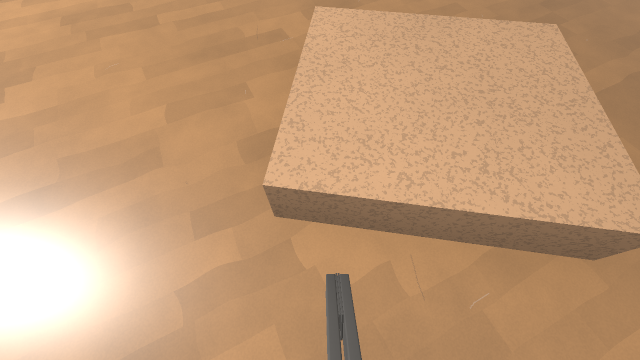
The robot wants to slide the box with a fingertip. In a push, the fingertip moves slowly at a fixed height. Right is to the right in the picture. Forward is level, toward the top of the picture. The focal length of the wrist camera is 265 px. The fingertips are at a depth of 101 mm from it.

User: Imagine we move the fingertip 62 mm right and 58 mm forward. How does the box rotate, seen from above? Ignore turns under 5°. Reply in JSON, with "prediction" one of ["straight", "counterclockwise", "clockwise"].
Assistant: {"prediction": "counterclockwise"}

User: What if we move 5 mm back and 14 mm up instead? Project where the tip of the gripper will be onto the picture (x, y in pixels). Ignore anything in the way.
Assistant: (339, 292)

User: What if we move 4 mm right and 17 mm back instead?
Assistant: (350, 337)
